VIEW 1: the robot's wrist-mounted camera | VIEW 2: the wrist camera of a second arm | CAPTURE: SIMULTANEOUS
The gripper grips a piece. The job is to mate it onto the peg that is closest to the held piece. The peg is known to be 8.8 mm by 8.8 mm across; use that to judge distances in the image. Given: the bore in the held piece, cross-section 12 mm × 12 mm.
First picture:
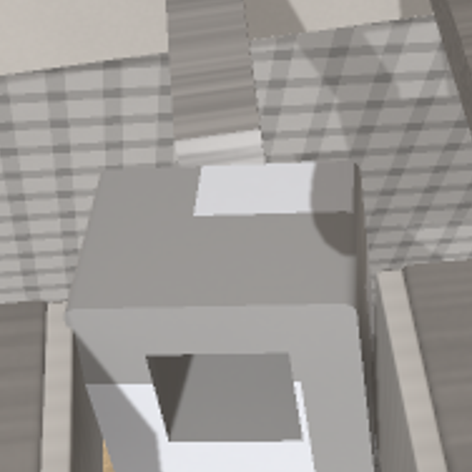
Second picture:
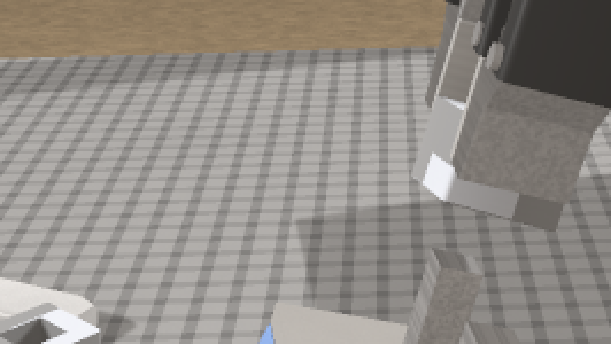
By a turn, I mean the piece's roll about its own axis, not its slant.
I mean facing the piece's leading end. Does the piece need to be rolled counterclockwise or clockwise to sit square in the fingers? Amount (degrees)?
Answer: Counterclockwise, 5 degrees
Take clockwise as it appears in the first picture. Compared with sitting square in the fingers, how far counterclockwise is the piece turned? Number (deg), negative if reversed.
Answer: 5
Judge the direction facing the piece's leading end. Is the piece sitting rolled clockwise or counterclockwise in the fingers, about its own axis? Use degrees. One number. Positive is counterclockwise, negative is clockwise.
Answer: -5
